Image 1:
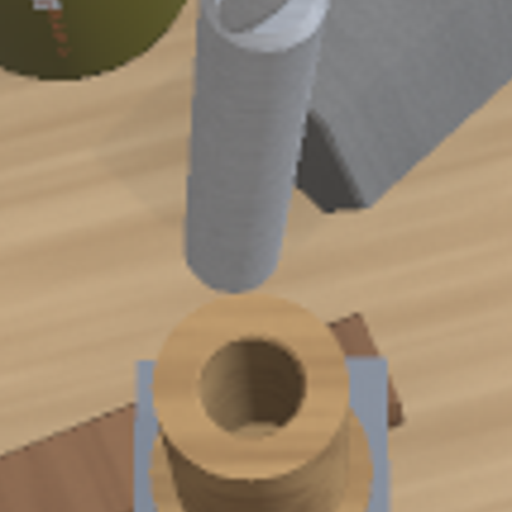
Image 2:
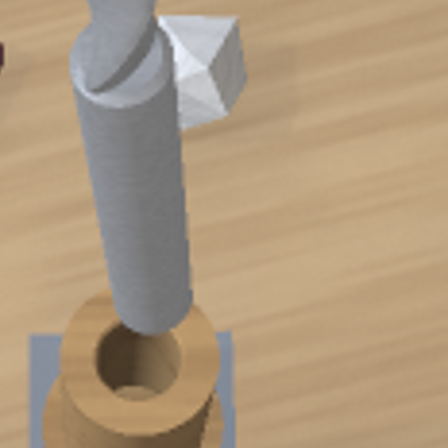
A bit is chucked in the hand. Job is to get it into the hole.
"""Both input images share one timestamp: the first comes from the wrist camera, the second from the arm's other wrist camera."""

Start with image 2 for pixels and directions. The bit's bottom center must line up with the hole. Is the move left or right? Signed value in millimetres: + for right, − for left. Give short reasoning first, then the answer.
Bottom at [153, 300], hole at [139, 357]
Gap along the axis ≈ 19.5 mm
Pushed straight in, it lands at [144, 380]
Its miss has a component of 6.9 px right
Scale that way ≈ 11.23 px/mm
Offset = 6.9 / 11.23 = 0.6 mm
Final answer: -0.6

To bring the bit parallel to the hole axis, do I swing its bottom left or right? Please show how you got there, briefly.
Bottom at [153, 300]
30 mm back along its center line: [126, 99]
If it were straight, that would be at [174, 120]
The difference has a component of 49.8 px left
At about 16.57 px/mm, that's 49.8 / 16.57 = 3.0 mm
Its top leans asin(3.0 / 30) = 6° that way, so its bottom points right
Final answer: Left

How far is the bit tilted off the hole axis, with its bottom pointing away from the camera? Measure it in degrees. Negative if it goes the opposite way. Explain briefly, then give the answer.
If it were straight, the bit would be seen about 21° from end-on
It's seen about 24° from end-on
Its top leans 24 - 21 = 3° farther from the camera, so its bottom points closer to the camera
Final answer: -3

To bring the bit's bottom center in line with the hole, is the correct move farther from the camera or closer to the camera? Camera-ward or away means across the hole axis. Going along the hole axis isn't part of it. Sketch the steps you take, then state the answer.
Image 2: bottom at [153, 300], hole at [139, 357]
Image 1: bottom at [231, 250], hole at [250, 385]
Let g be the gap along the axis, d the offset away from image 2's camera, and s the offset to the right in image 2
s ≈ 0.6 mm
In image 2 it looks 4.5 mm out along the axis: 0.33 g + 0.94 d - 0.01 s = 4.5
In image 1 it looks 8.6 mm out along the axis: 0.34 g - 0.91 d + 0.22 s = 8.6
Solving: g = 19.5 mm, d = -2.0 mm
Final answer: Farther
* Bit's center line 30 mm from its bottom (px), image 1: [258, 33]
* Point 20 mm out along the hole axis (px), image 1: [237, 277]
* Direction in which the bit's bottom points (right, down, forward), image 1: [-0.08, 0.13, 0.99]
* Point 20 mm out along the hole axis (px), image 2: [148, 273]
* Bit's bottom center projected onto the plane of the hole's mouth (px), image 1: [245, 358]
